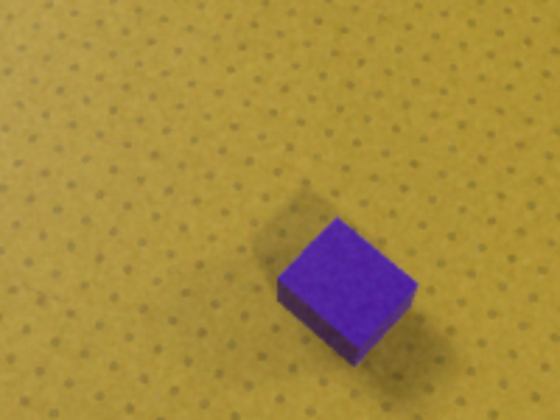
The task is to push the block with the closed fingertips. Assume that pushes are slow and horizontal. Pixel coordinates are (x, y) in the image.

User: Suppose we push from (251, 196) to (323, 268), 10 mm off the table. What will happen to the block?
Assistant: It slides along with almost no turn.
